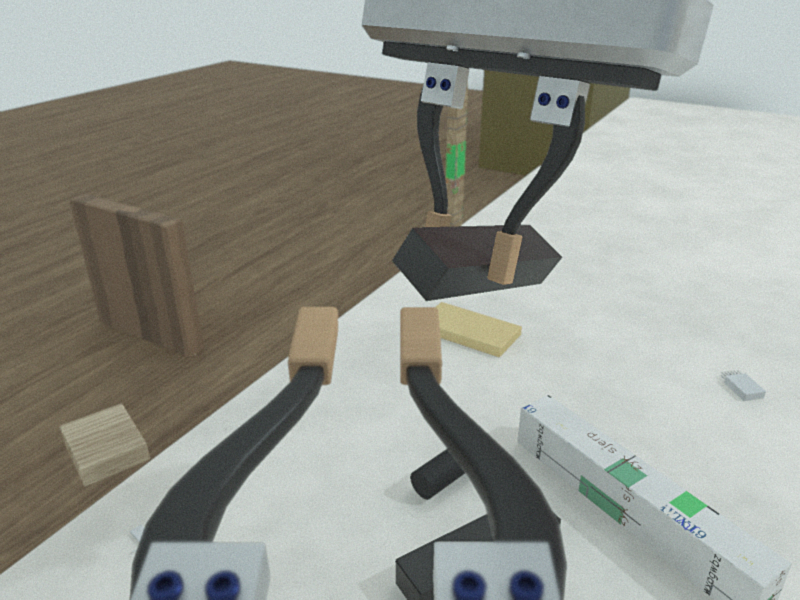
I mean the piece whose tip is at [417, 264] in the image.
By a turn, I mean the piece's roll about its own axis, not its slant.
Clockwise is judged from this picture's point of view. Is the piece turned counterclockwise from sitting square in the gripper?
No
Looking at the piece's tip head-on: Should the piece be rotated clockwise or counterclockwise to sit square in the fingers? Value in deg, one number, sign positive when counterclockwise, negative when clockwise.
27
